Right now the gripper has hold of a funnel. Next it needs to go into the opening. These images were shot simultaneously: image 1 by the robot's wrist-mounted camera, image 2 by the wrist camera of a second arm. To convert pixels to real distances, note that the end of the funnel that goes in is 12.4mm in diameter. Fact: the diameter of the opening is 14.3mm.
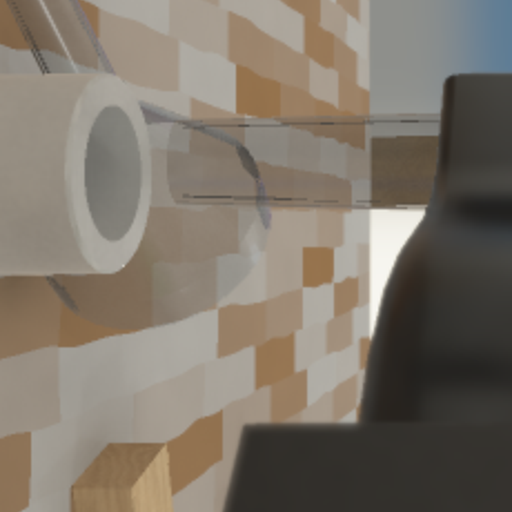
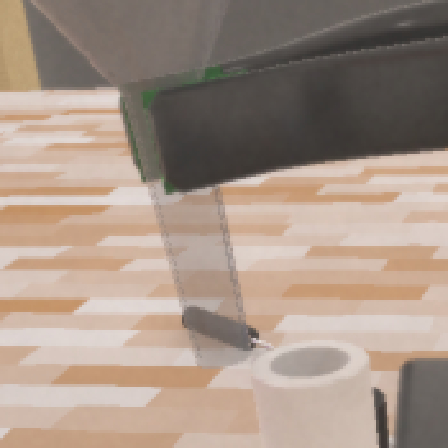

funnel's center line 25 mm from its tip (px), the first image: (391, 161)
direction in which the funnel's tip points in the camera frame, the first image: [-1.00, 0.00, 0.00]
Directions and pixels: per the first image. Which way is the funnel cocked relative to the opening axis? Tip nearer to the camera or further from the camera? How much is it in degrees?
nearer, 4°
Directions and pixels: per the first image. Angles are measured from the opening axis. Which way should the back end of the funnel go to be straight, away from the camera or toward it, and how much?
Toward the camera, 4 degrees.
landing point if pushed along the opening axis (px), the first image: (168, 162)
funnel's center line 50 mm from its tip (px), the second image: (156, 64)
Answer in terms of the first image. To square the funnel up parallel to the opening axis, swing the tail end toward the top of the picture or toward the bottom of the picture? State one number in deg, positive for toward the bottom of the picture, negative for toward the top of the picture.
-1
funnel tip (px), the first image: (179, 161)
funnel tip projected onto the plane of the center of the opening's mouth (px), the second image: (225, 364)
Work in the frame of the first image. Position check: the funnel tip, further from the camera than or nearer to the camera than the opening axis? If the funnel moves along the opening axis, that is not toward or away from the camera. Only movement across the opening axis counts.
further
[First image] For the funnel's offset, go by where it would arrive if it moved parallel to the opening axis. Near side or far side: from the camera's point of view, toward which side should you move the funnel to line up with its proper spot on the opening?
Near side
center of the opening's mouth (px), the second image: (310, 361)
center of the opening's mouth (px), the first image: (114, 173)
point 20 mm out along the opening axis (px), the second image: (296, 252)
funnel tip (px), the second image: (224, 357)
